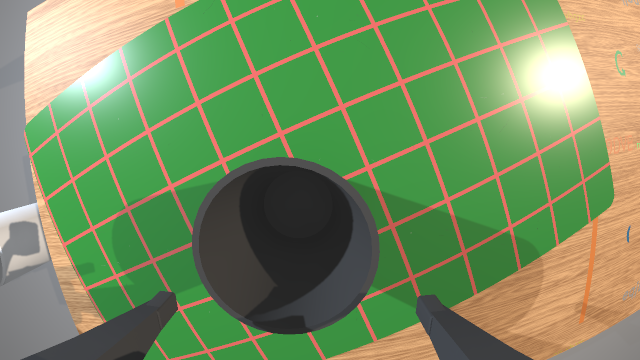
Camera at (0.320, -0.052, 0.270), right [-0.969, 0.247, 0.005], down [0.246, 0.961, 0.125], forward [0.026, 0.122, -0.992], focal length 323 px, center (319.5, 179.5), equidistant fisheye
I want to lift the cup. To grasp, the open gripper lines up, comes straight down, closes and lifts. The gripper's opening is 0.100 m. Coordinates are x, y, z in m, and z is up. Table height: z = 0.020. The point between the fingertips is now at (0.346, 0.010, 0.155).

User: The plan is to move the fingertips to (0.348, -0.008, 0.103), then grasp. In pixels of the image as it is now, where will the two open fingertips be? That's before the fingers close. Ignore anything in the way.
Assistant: (199, 231) and (380, 232)

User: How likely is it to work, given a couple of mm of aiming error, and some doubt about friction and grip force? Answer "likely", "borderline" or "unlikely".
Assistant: likely
